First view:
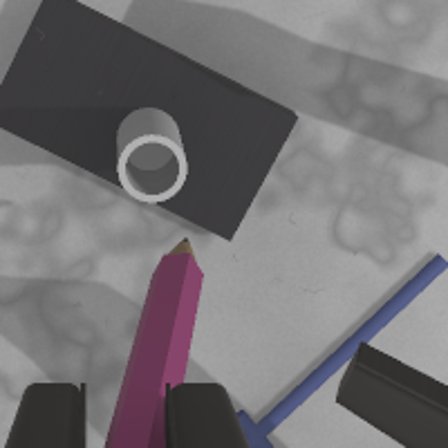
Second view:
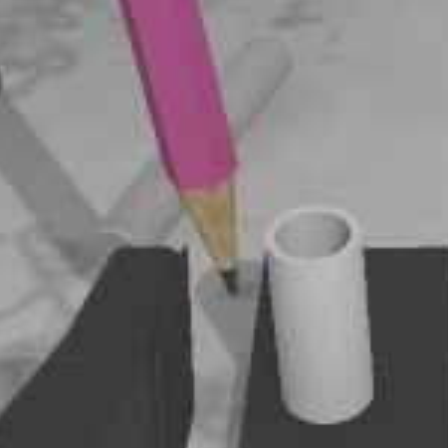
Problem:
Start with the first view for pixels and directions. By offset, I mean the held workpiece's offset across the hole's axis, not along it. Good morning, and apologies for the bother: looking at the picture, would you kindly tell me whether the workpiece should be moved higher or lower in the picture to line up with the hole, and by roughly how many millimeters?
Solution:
Higher, by 14.3 mm
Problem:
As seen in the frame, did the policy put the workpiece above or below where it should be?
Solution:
Below
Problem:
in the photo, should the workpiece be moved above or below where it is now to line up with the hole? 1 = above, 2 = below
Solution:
1
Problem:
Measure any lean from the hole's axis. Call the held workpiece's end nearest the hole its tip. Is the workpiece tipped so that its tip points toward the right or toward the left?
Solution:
Its tip points toward the right.
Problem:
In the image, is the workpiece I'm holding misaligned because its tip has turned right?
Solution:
Yes
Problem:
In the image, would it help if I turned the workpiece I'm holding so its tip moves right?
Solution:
No
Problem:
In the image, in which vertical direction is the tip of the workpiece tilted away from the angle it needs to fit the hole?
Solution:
Up
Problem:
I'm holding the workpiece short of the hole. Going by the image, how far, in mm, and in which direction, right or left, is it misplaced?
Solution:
6.7 mm, right
